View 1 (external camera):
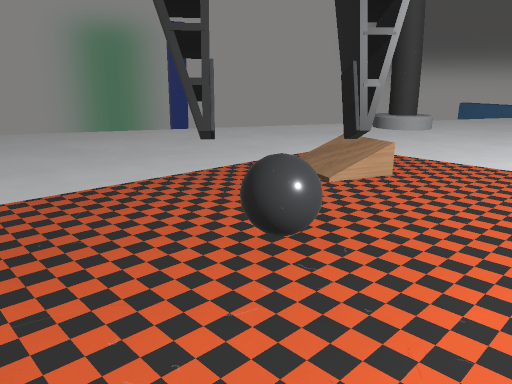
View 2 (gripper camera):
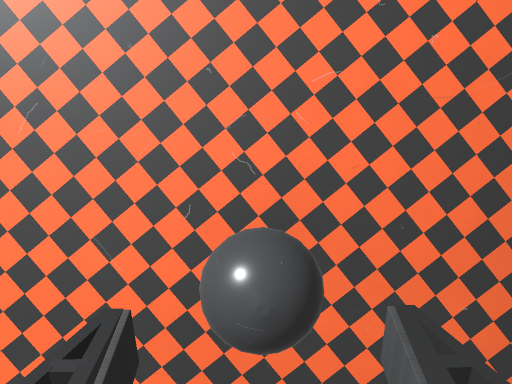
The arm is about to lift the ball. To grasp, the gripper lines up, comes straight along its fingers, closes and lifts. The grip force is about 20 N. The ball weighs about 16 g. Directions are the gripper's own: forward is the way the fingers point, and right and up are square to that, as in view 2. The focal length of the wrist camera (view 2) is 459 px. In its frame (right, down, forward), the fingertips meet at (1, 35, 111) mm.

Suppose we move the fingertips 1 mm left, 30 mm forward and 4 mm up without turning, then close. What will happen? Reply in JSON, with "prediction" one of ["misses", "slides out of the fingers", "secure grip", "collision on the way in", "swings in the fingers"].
{"prediction": "secure grip"}

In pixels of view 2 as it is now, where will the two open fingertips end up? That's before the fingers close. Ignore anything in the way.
(153, 254) and (355, 251)

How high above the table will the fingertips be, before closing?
18 mm
